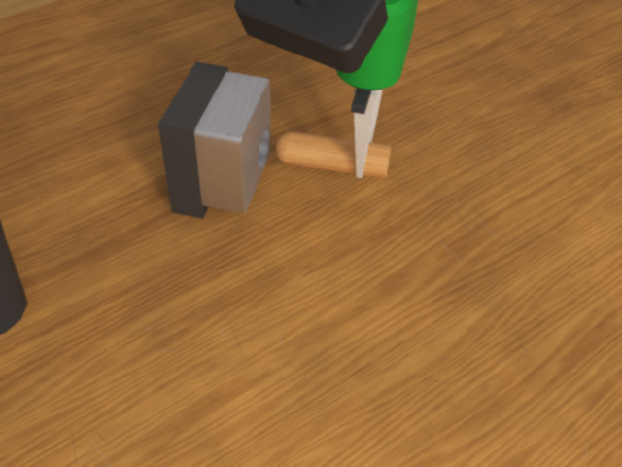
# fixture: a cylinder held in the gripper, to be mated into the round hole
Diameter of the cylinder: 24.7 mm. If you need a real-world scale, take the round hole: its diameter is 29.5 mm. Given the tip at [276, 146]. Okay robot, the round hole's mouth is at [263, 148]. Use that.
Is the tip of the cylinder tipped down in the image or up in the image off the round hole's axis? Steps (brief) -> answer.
Tip at [276, 146]
50 mm back along its center line: [342, 155]
If it were straight, that would be at [341, 158]
The difference has a component of 2.9 px up in the image
At about 1.37 px/mm, that's 2.9 / 1.37 = 2.1 mm
Its back end leans asin(2.1 / 50) = 2° that way, so its tip points down in the image
Answer: Down
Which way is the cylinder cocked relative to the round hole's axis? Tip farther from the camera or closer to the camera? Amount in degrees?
2° closer
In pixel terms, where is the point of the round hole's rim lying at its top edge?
[267, 129]
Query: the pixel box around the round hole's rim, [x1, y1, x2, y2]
[258, 129, 269, 168]
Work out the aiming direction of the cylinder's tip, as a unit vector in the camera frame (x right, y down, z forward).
[-0.98, -0.15, 0.11]
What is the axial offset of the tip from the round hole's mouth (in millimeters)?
9.6
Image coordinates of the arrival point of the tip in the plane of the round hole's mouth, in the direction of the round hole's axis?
[263, 143]
